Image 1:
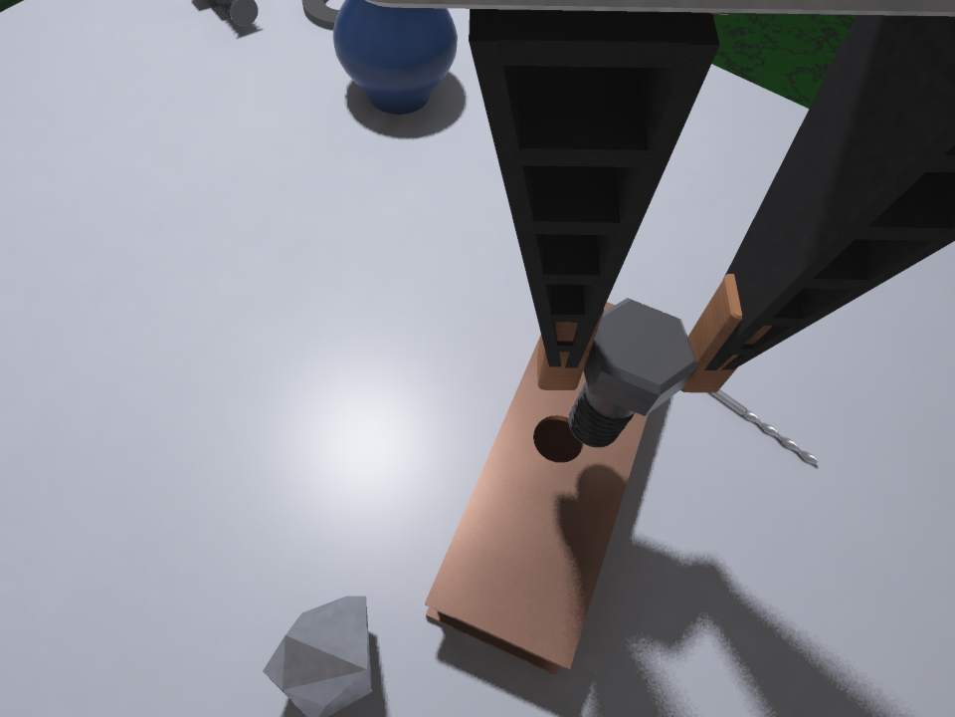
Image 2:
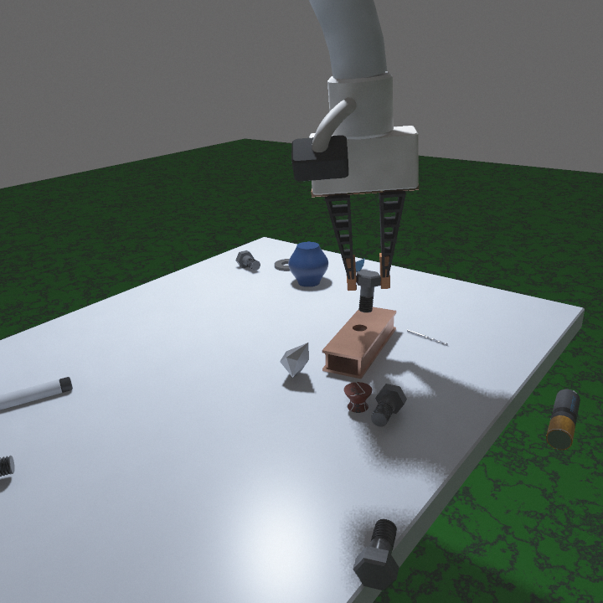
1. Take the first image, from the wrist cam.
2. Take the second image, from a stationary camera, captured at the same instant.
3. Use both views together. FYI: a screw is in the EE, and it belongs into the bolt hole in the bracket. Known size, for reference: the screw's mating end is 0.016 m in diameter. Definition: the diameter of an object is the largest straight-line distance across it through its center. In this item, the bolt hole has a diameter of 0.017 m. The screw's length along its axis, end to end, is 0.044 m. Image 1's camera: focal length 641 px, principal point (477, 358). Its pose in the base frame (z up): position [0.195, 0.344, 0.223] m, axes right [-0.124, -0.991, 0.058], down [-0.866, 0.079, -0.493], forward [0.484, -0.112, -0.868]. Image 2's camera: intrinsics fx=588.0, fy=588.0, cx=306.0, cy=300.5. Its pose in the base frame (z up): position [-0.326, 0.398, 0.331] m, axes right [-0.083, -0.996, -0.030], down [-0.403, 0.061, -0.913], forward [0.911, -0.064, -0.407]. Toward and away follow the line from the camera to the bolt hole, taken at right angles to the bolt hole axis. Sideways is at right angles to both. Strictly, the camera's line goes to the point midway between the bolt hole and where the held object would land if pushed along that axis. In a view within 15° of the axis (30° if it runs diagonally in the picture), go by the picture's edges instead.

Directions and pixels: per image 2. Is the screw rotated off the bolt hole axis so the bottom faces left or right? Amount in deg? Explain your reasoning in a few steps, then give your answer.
Bottom at (365, 310)
30 mm back along its center line: (367, 285)
If it were straight, that would be at (365, 285)
The difference has a component of 2.0 px right
At about 0.91 px/mm, that's 2.0 / 0.91 = 2.2 mm
Its tail end leans asin(2.2 / 30) = 4° that way, so its bottom points left
=> left, 4 deg
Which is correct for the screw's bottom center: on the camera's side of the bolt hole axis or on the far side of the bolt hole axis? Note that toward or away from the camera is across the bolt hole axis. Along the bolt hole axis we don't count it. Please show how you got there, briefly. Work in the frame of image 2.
Image 2: bottom at (365, 310), bolt hole at (359, 327)
Image 1: bottom at (593, 424), bolt hole at (558, 438)
Let g be the gap along the axis, d the offset away from image 2's camera, and s the offset to the right in image 2
s ≈ 6.2 mm
In image 2 it looks 19.6 mm out along the axis: 0.89 g + 0.45 d = 19.6
In image 1 it looks 8.0 mm out along the axis: 0.42 g + 0.84 d + 0.34 s = 8.0
Solving: g = 24.7 mm, d = -5.3 mm
=> camera's side
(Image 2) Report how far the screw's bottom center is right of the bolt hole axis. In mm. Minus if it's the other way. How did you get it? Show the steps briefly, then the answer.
Bottom at (365, 310), bolt hole at (359, 327)
Gap along the axis ≈ 24.7 mm
Pushed straight in, it lands at (365, 330)
Its miss has a component of 5.4 px right
Scale that way ≈ 0.88 px/mm
Offset = 5.4 / 0.88 = 6.1 mm
=> 6.1
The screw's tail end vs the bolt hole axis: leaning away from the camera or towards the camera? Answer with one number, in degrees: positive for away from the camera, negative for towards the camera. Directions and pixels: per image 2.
4
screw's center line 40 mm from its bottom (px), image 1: (639, 348)
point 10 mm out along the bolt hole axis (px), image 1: (563, 426)
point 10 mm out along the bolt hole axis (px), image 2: (359, 320)
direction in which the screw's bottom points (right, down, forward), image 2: [-0.05, 0.94, 0.34]
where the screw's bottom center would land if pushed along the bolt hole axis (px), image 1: (577, 454)
